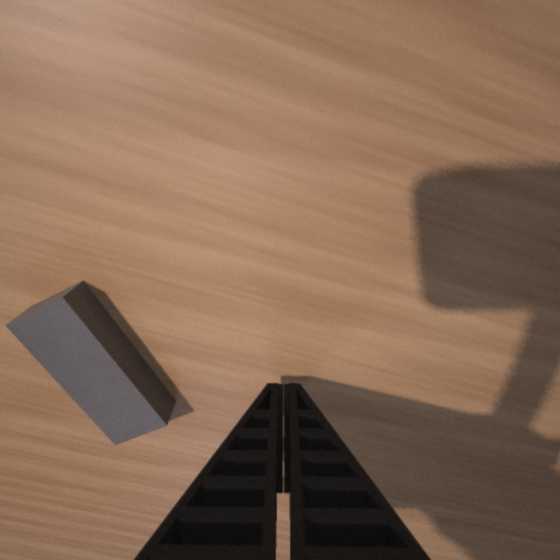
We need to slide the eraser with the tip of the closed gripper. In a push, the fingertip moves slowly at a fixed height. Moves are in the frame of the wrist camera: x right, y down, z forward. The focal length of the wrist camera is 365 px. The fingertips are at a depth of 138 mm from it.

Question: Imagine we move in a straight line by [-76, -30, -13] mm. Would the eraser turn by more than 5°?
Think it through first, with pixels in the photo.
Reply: The push goes from [283, 400] to [63, 324].
In the photo, it goes mostly left.
The center of mass is at [100, 367]. Projected to the push's height, it's at [97, 370].
The push's line passes above the center of mass.
Pushing left, above the center of mass, turns it counterclockwise.
Answer: Yes

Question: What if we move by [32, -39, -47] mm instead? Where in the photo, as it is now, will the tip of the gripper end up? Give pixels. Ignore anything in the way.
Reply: [415, 306]

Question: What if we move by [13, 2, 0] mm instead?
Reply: [317, 405]

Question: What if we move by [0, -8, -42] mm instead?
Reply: [285, 422]
